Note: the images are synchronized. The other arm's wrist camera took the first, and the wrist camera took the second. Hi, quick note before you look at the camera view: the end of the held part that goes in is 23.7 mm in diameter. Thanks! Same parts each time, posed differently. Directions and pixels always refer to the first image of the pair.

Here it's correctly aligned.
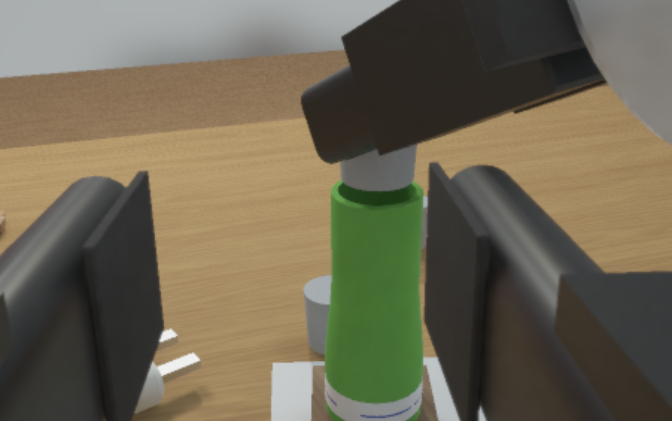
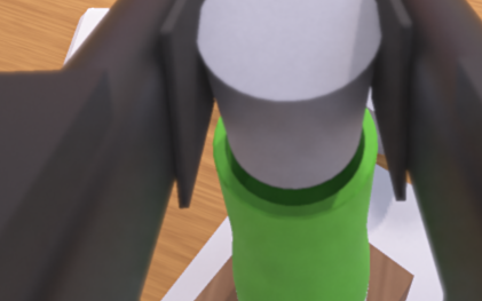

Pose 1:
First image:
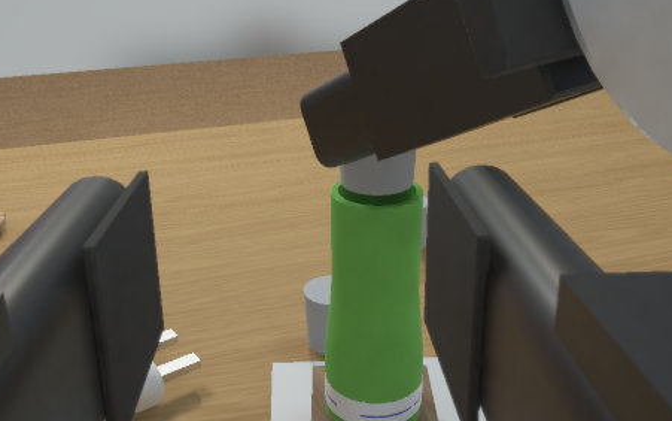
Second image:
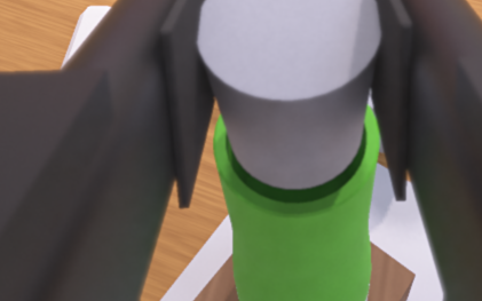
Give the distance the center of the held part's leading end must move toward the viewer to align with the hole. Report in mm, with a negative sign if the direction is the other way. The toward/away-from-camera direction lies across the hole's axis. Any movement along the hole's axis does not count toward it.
0.0

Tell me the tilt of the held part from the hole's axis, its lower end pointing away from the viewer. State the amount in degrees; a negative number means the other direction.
0

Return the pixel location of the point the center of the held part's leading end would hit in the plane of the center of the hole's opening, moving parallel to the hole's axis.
(376, 189)

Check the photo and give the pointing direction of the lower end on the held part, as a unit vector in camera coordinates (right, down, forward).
[0.03, 0.92, 0.40]

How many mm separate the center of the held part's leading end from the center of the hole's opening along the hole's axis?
2.9 mm
